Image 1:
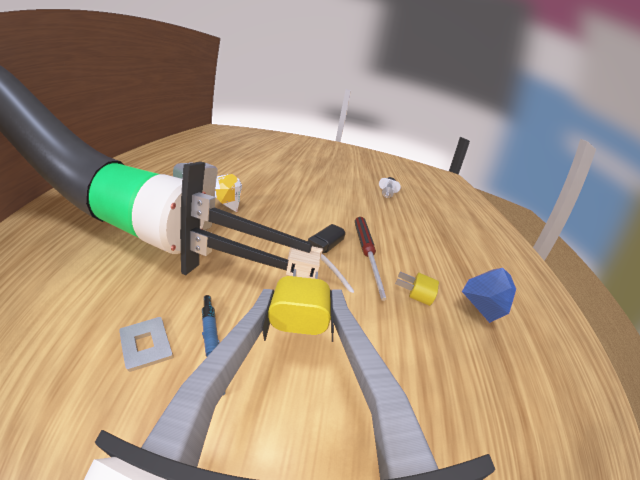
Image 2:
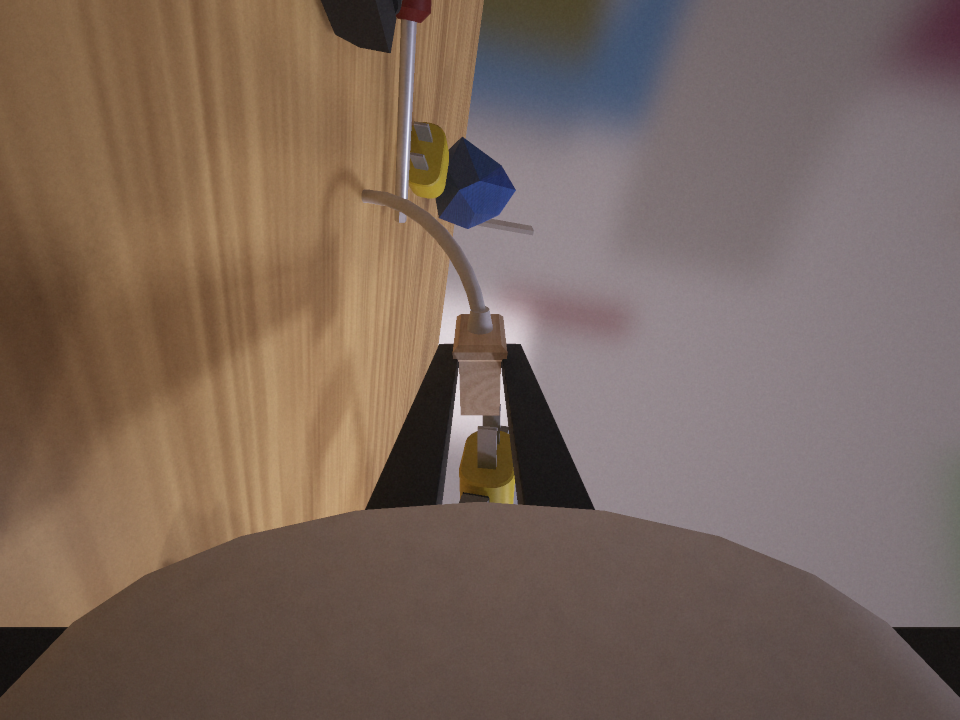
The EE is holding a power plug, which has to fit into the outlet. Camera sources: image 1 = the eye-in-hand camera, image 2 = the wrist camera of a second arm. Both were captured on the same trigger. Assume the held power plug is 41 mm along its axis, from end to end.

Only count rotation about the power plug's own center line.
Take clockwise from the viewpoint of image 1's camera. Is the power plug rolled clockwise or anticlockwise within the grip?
Clockwise
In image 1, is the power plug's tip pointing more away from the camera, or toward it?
Away
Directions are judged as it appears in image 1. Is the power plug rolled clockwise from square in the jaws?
Yes
